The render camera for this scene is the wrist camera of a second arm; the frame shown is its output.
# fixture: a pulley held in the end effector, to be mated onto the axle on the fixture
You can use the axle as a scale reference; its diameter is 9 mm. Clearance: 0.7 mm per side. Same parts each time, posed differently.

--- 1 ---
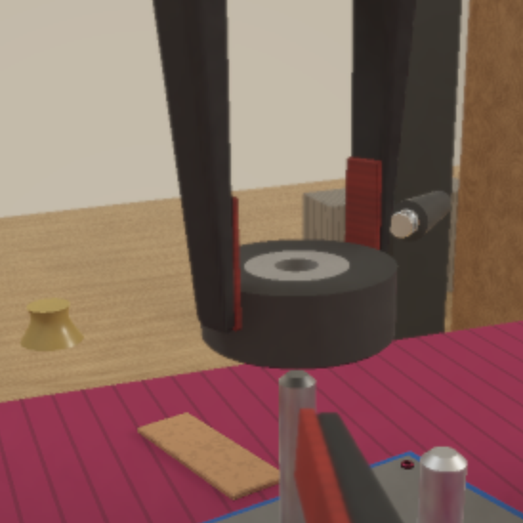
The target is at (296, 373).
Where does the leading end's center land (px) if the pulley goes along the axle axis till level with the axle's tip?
(296, 373)

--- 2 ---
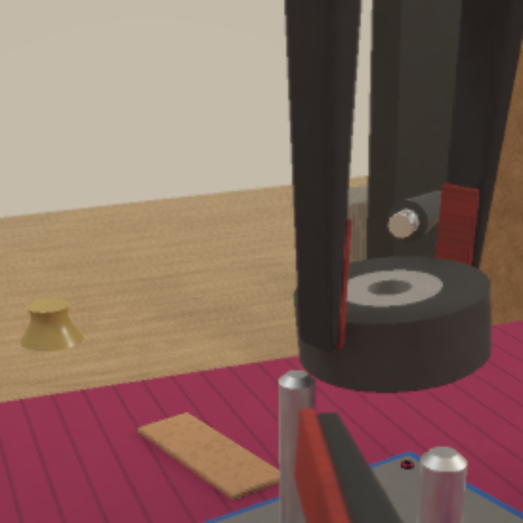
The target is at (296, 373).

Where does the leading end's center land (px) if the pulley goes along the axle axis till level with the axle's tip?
(392, 363)

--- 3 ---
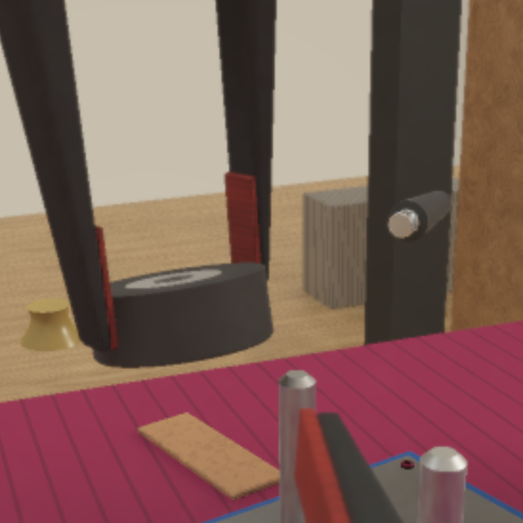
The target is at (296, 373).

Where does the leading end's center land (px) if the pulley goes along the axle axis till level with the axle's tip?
(184, 363)

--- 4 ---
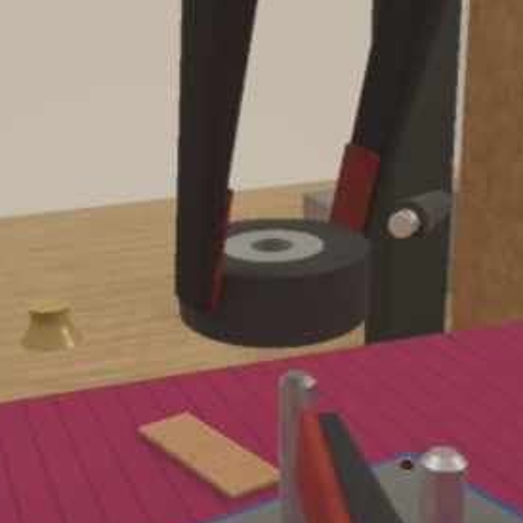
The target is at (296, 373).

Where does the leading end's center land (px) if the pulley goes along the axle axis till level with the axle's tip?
(273, 363)

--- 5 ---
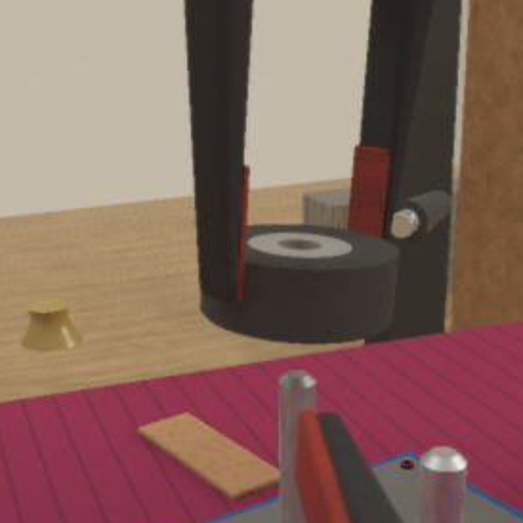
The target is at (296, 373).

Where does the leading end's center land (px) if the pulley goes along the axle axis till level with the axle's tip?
(294, 368)

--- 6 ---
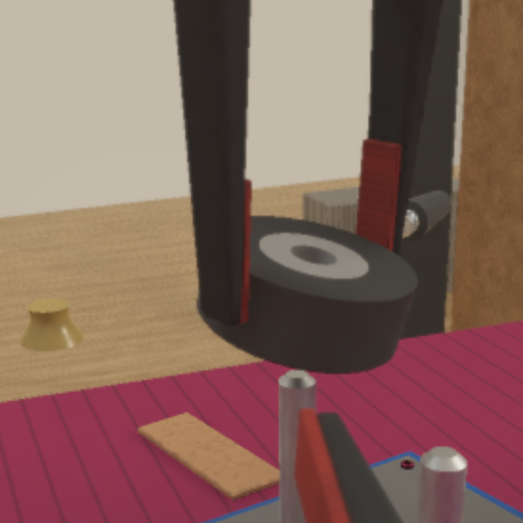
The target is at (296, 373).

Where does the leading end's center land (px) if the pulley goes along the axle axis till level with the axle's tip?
(295, 393)
